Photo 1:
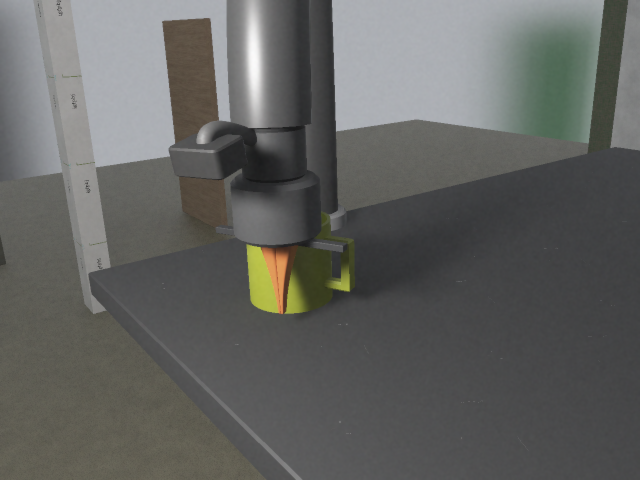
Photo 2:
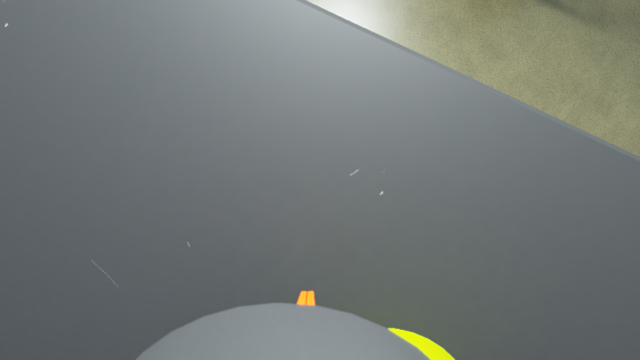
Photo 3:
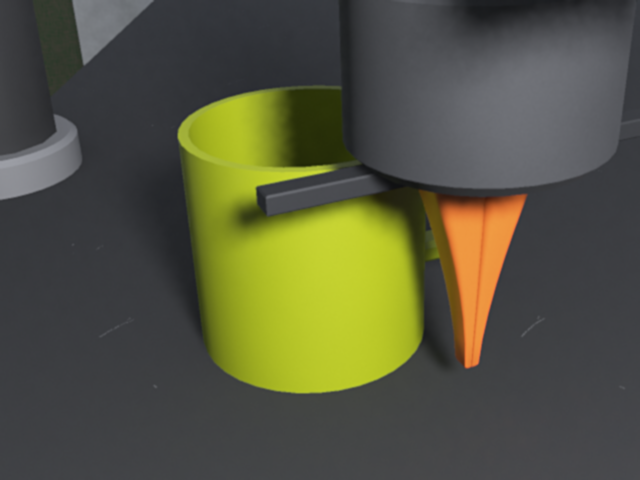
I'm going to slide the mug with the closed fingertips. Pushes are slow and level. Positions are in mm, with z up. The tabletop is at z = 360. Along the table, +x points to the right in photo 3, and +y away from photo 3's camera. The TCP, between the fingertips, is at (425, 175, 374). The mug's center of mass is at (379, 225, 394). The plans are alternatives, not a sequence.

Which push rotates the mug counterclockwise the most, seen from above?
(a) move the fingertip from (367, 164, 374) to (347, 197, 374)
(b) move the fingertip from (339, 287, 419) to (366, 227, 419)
(b)

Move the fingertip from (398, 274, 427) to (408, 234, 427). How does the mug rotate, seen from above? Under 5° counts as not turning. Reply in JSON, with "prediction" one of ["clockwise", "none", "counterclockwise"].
{"prediction": "clockwise"}

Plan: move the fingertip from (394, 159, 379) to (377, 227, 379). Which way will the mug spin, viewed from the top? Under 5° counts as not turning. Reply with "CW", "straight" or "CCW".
straight

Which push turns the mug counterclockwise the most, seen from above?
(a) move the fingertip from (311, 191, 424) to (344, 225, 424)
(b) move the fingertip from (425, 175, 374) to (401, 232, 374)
(b)

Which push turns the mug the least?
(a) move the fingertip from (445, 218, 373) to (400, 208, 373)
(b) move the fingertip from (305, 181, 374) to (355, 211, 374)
(b)
